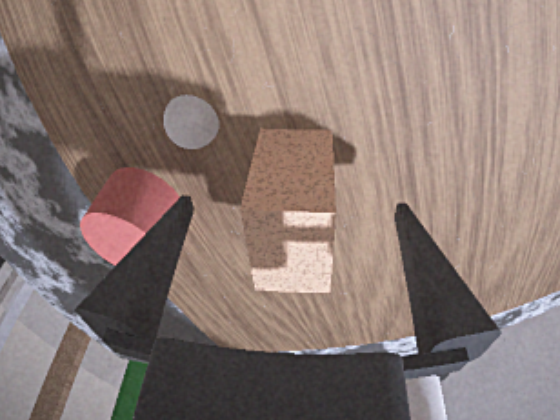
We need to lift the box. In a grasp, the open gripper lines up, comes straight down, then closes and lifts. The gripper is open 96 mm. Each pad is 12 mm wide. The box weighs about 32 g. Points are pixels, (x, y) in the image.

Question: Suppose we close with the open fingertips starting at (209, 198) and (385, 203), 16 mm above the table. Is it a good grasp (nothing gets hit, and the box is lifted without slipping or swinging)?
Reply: Yes
